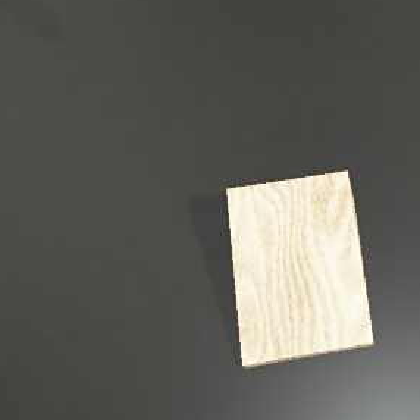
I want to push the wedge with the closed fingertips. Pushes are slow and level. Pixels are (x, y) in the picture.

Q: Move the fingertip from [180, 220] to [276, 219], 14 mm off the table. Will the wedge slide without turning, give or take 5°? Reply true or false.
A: false
